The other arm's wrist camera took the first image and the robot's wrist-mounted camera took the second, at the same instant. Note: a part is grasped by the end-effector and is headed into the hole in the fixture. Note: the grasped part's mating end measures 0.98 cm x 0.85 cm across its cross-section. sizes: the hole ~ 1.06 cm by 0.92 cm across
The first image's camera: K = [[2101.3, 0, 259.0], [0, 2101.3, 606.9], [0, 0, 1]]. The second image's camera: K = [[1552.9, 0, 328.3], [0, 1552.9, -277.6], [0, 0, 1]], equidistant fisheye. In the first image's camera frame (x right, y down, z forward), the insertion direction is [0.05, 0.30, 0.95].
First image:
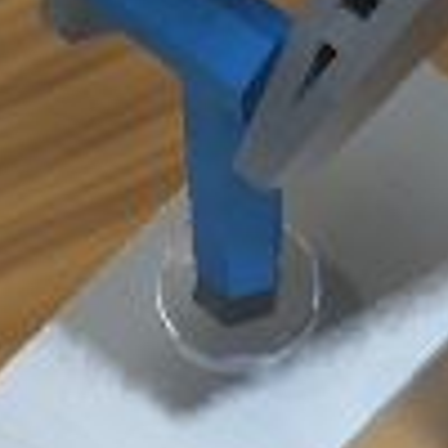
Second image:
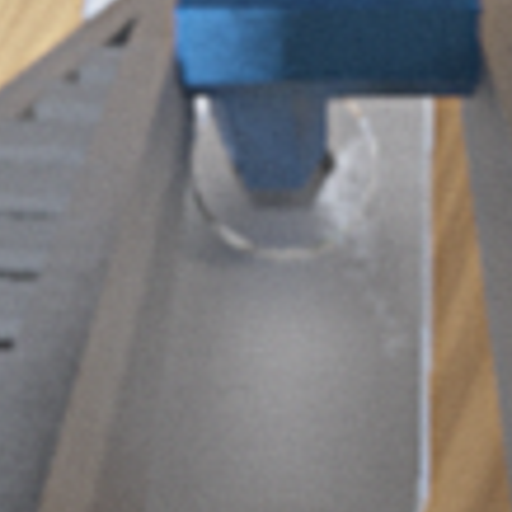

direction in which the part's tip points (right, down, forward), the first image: [0.01, 0.30, 0.95]
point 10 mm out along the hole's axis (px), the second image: [284, 139]
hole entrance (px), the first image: [237, 285]
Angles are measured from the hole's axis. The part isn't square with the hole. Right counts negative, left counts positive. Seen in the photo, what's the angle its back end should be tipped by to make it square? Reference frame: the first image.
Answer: 3°
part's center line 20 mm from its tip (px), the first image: [235, 167]
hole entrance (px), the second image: [283, 162]
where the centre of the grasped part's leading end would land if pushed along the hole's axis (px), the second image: [275, 161]
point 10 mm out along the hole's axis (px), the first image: [231, 242]
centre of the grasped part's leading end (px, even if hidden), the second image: [275, 146]
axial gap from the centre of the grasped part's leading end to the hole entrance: 6.8 mm
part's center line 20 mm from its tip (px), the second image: [267, 99]
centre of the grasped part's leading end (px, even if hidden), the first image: [238, 260]
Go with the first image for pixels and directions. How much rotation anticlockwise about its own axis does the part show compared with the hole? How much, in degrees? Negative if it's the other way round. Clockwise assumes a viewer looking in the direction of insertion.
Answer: 2
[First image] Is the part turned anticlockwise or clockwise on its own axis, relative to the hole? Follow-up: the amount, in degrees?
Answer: 2° anticlockwise
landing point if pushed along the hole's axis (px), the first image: [242, 289]
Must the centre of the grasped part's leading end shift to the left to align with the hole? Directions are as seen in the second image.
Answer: no
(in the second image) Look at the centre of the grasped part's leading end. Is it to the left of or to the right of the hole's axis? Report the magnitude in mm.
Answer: 0.7 mm left
